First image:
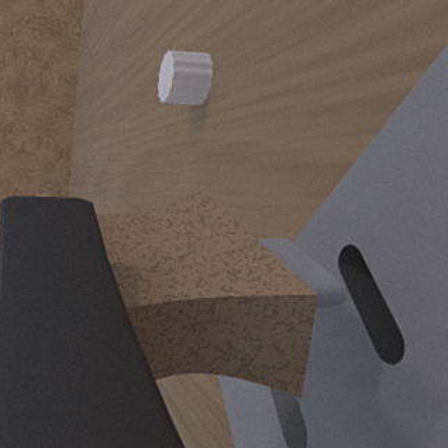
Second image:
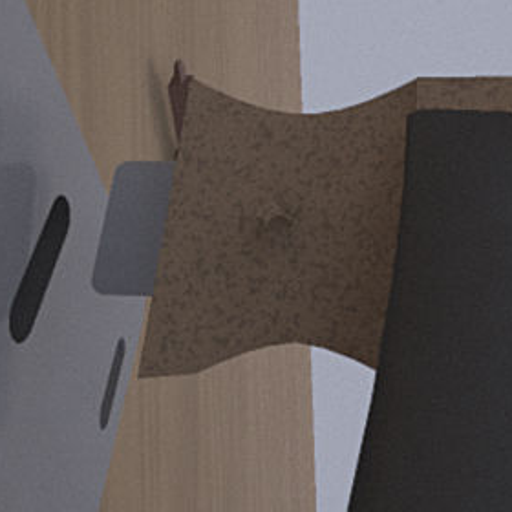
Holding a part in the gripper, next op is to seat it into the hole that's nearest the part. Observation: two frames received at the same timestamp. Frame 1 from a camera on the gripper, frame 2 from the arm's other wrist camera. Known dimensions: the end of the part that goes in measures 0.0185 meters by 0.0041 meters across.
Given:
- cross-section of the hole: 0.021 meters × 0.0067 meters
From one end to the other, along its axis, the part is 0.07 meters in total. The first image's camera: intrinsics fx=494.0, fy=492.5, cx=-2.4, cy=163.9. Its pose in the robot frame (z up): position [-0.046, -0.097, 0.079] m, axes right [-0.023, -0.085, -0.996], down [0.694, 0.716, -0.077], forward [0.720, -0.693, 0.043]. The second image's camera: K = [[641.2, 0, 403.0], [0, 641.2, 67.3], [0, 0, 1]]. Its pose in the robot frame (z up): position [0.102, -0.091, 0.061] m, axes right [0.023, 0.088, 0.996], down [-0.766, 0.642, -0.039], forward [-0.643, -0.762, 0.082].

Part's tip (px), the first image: (310,268)
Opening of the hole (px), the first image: (368,300)
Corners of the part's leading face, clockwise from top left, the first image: (283,235), (347,287), (343,308), (281,253)
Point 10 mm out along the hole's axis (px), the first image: (306,295)
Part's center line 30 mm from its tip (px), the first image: (139,284)
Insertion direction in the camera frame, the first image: [1.00, 0.08, -0.04]
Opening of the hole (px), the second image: (42,263)
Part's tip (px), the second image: (110,225)
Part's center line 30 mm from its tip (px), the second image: (322,229)
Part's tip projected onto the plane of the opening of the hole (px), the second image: (55,228)
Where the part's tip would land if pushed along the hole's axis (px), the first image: (354,272)
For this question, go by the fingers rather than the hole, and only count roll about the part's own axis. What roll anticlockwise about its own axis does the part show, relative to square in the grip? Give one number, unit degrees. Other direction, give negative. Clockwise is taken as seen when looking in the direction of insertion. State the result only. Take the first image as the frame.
23.5
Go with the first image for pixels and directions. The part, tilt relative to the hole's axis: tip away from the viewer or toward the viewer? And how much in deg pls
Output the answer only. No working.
Away, 0.9°
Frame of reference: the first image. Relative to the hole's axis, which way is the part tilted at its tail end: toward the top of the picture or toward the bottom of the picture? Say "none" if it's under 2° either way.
Down
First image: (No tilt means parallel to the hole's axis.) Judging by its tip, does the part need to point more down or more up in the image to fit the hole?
down
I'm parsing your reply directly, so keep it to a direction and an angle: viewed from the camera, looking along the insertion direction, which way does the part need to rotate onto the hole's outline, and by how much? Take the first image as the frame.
clockwise 26.0°
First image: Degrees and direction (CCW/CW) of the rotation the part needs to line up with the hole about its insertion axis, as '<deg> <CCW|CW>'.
26.0 CW
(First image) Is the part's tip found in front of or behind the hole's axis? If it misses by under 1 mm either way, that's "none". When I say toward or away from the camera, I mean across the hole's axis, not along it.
Behind
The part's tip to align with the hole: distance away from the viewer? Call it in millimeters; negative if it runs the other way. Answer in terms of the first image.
-3.1
